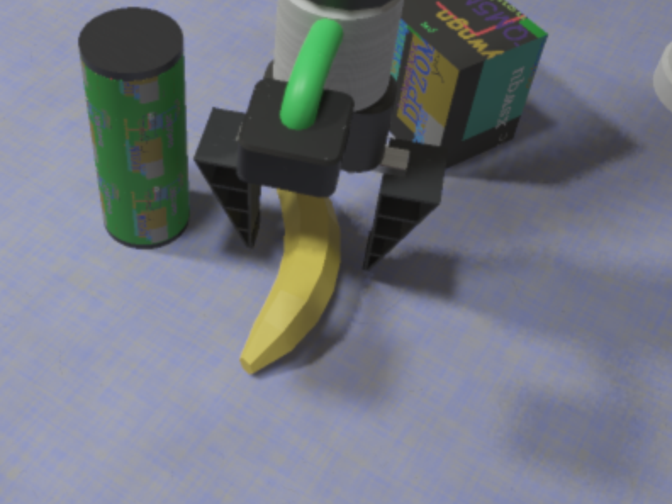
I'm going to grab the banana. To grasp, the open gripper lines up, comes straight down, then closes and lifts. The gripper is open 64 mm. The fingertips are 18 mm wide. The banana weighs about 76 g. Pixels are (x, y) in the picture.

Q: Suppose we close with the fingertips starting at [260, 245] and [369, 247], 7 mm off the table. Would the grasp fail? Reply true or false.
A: false
